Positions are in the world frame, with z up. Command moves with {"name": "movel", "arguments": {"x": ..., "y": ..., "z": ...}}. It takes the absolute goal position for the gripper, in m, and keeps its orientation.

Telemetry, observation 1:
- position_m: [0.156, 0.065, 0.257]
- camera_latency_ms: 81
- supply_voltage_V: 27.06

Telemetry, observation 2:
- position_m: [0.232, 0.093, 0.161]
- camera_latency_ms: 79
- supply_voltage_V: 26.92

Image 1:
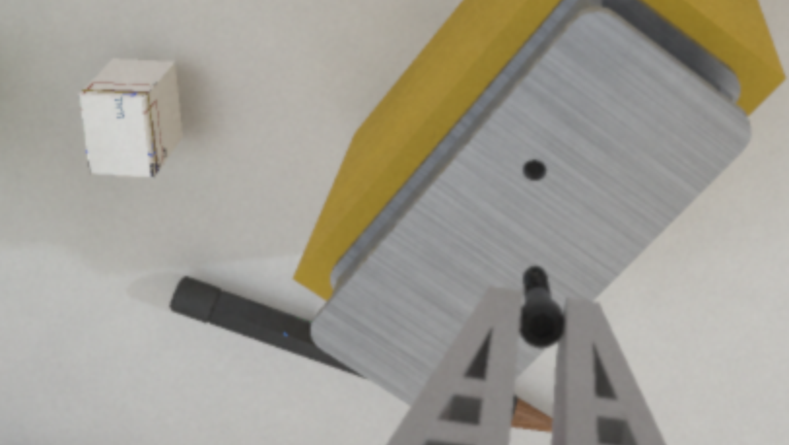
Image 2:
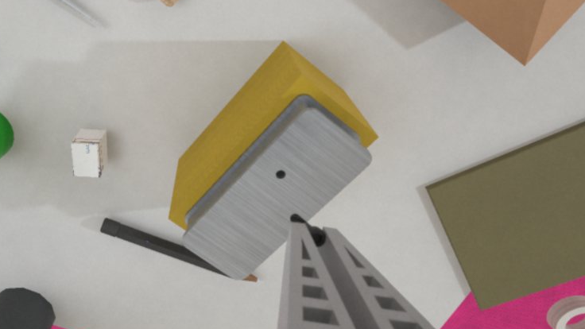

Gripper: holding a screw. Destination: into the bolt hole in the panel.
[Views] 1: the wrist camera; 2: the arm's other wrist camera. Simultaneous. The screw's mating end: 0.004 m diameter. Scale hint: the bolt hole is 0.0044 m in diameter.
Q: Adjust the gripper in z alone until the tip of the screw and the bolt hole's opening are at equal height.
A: {"name": "movel", "arguments": {"x": 0.232, "y": 0.093, "z": 0.130}}

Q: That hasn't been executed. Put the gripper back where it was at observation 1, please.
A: {"name": "movel", "arguments": {"x": 0.156, "y": 0.065, "z": 0.257}}
